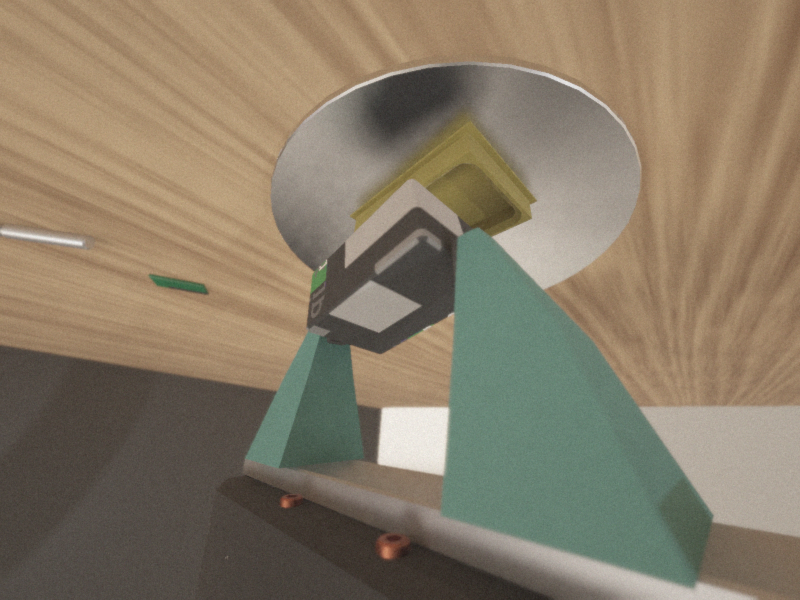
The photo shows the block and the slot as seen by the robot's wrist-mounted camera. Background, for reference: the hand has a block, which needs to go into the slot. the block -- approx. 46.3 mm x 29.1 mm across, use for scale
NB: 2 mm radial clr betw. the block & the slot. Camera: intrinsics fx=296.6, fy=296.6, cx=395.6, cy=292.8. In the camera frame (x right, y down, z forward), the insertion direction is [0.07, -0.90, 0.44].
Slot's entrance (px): (437, 226)
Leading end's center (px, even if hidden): (390, 254)
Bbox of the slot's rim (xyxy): [364, 164, 519, 265]
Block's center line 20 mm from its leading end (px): (396, 307)
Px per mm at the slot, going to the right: 2.6
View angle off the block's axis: 45.8 degrees
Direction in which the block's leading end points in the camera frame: [-0.08, -0.80, 0.60]
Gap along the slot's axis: 24.2 mm
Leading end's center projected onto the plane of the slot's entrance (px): (396, 196)
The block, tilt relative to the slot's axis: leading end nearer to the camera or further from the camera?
Further
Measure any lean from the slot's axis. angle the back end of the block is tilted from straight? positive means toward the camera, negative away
+10.6°
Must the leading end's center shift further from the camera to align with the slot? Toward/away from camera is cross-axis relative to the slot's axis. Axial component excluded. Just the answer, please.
Yes
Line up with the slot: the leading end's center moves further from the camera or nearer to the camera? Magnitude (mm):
Further, 15.5 mm
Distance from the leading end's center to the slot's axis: 22.0 mm
